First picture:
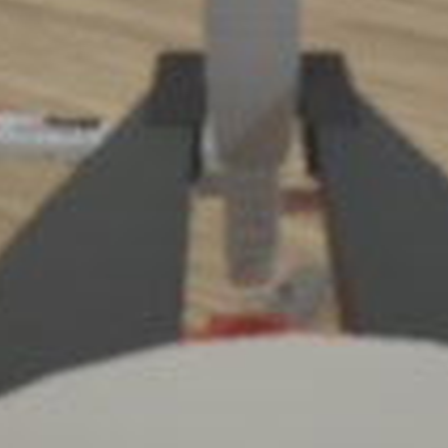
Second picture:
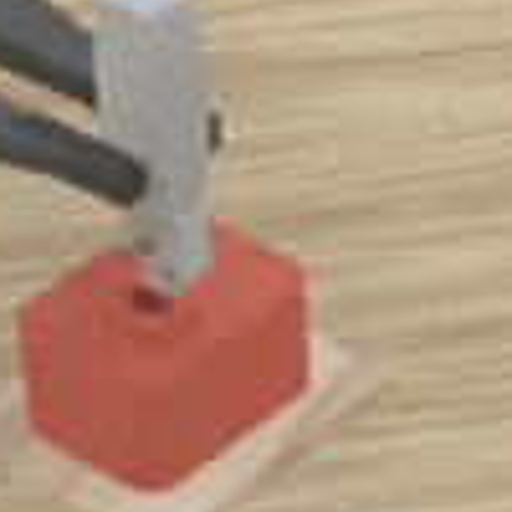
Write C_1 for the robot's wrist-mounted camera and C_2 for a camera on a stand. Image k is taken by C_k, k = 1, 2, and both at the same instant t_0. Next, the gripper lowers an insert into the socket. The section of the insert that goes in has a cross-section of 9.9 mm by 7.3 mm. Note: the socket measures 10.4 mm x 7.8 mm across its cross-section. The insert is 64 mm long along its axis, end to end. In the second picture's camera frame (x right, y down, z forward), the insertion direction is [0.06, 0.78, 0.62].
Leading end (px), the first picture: [250, 272]
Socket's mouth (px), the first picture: [248, 337]
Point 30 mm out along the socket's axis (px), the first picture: [248, 139]
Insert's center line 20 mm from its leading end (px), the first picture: [250, 143]
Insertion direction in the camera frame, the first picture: [0.00, 0.98, 0.21]
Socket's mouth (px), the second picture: [150, 298]
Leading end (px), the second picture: [169, 282]
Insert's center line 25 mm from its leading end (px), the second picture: [159, 174]
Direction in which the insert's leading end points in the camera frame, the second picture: [0.06, 0.78, 0.62]
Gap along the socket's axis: 0.69 cm
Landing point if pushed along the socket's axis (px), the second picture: [171, 311]
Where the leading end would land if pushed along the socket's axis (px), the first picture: [250, 315]
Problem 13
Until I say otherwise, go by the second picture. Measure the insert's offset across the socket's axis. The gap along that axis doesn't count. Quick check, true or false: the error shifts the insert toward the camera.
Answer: True
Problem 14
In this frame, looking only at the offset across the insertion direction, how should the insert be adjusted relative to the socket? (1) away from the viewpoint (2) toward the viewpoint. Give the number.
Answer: 1
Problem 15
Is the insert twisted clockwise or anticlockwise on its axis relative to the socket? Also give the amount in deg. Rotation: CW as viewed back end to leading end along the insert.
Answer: 0°
